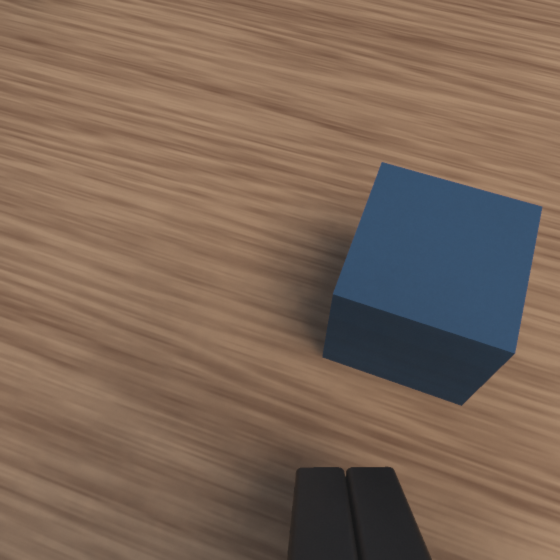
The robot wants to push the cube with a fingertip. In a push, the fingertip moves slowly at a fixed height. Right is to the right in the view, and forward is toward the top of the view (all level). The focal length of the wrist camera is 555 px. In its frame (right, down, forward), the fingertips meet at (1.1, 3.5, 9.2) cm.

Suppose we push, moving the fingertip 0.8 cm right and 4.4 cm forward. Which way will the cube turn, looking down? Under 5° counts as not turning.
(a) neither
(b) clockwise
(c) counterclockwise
b

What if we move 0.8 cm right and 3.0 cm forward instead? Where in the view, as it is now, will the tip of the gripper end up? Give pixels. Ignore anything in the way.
(377, 326)

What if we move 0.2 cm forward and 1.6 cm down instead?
(336, 493)

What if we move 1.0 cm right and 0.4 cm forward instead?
(400, 467)

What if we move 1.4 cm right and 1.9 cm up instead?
(463, 473)
